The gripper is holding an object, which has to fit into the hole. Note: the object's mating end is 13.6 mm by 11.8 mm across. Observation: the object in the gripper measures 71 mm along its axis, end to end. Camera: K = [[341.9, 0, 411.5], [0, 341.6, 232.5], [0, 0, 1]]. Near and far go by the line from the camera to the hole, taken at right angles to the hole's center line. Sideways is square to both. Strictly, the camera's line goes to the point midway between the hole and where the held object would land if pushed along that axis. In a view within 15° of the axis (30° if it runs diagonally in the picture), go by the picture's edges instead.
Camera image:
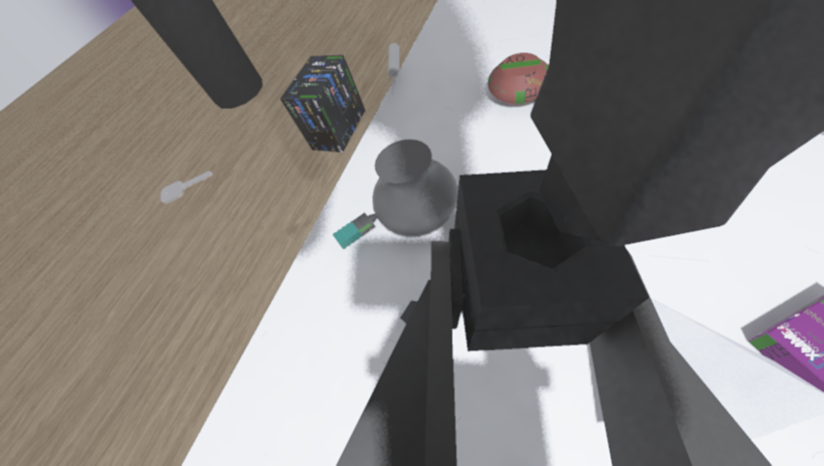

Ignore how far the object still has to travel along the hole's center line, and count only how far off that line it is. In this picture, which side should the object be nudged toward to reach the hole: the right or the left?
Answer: It should be nudged toward the left.

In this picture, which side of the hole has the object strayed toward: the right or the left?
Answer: It has strayed toward the right.

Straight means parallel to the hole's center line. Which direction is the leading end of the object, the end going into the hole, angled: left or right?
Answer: right

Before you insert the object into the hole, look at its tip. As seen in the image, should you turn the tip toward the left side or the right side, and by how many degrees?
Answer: The left side, 2 degrees

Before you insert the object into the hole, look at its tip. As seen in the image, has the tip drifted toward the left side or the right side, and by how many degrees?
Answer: The right side, 2 degrees

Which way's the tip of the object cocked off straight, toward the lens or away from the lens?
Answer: Away

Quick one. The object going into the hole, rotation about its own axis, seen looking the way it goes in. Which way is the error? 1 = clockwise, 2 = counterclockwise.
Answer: 2

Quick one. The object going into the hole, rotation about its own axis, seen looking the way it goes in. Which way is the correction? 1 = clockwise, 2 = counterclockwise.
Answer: 1
